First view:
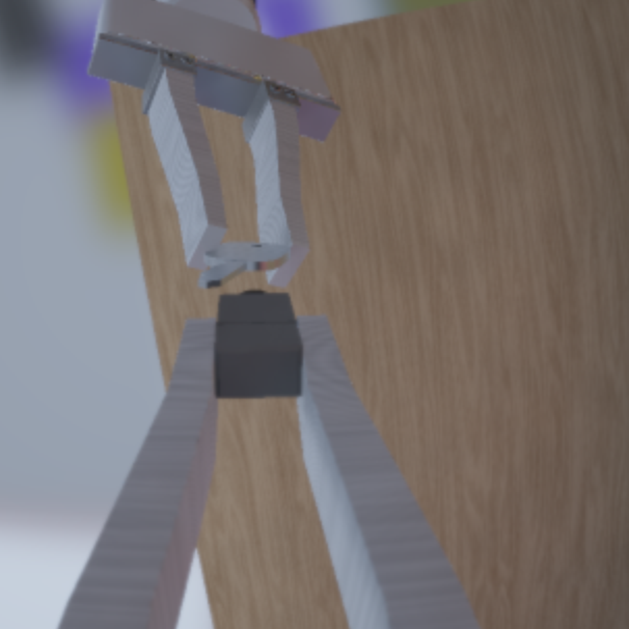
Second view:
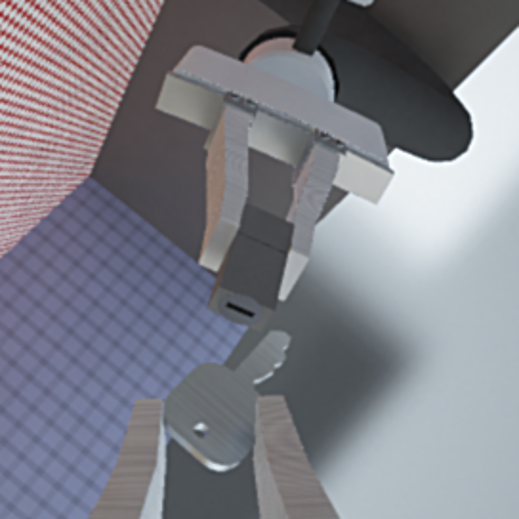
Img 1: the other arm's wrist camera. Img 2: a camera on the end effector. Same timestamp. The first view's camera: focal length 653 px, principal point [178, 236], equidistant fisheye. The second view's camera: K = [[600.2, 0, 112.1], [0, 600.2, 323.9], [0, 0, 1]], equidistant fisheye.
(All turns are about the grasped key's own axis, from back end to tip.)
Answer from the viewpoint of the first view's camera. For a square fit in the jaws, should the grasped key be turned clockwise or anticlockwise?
clockwise

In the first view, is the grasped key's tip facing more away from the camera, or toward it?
toward
